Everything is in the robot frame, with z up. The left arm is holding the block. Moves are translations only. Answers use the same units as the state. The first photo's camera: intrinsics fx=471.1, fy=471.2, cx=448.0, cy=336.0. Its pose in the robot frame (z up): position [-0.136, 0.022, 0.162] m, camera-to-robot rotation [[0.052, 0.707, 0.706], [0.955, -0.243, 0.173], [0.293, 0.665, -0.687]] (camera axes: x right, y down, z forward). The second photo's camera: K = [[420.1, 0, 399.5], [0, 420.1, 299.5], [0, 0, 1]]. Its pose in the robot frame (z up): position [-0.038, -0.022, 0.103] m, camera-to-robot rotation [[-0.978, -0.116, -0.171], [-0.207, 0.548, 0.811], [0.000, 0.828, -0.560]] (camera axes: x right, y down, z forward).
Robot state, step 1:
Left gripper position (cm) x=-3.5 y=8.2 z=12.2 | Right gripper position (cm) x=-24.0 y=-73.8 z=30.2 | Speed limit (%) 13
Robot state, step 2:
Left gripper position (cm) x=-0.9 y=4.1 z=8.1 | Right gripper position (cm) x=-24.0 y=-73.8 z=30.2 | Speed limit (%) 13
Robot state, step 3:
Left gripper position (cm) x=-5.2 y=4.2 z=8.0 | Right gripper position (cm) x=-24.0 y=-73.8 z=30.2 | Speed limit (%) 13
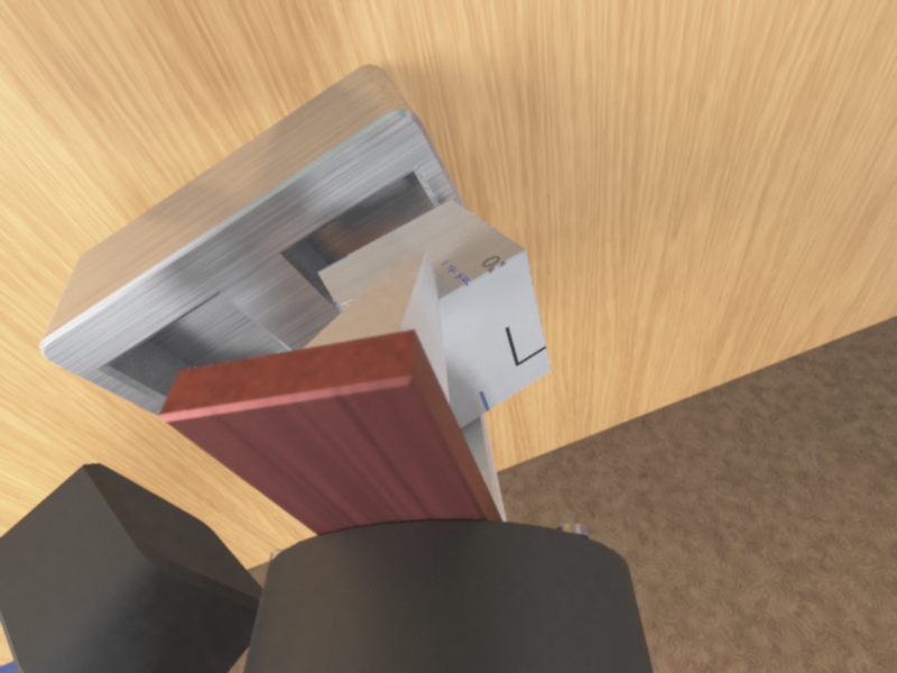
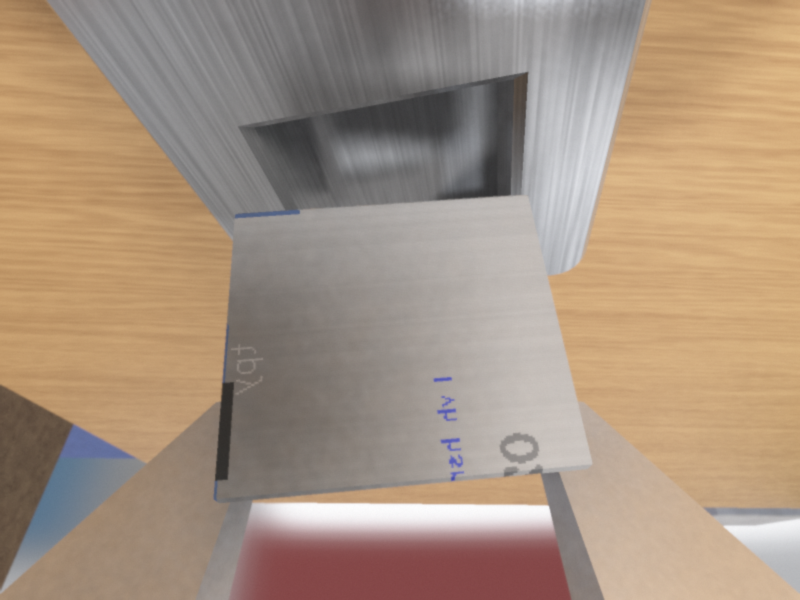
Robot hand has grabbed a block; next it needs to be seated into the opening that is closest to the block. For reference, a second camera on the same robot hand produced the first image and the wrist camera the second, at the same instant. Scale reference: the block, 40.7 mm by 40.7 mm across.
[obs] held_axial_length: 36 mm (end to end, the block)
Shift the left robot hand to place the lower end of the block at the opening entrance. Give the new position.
x=-5.4 y=3.8 z=6.8
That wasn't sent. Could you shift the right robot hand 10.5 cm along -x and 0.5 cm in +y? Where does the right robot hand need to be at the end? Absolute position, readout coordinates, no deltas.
x=-34.5 y=-73.3 z=30.2
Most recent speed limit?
13%
